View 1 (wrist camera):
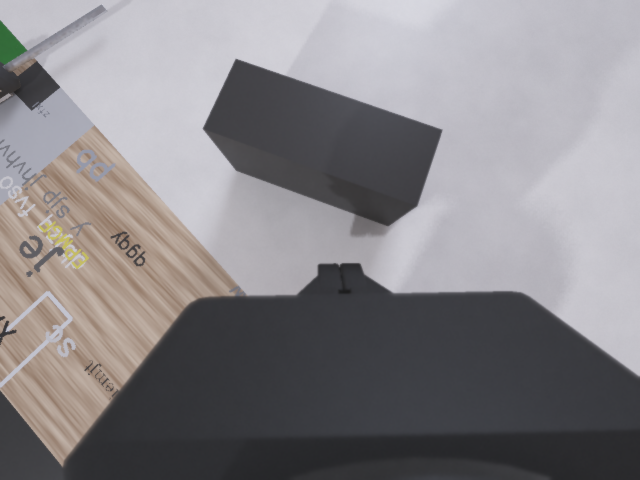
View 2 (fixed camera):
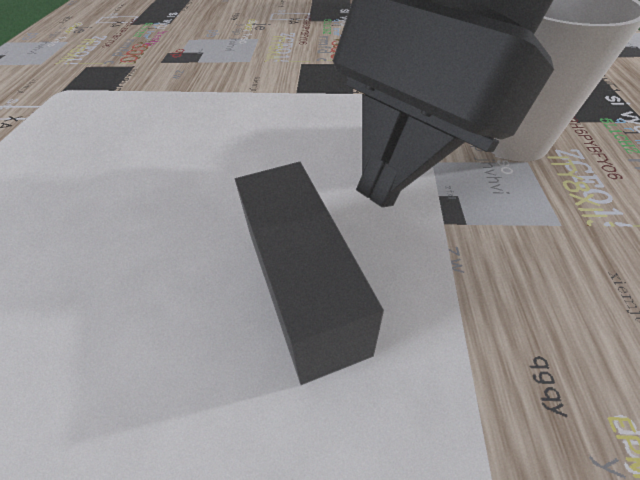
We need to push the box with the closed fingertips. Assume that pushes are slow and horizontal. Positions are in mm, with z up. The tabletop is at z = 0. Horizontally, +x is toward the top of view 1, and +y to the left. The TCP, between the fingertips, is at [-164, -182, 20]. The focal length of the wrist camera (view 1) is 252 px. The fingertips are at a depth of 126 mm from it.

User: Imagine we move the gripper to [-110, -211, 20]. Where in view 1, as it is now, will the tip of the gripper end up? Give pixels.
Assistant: [393, 172]

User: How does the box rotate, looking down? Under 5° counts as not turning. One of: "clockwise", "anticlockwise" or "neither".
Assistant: anticlockwise

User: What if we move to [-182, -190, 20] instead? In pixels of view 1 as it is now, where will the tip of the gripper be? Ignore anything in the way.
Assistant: [355, 311]

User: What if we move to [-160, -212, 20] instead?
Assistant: [399, 266]

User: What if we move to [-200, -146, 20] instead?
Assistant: [264, 349]

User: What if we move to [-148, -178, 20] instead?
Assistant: [331, 242]

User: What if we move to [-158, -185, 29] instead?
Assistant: [346, 261]
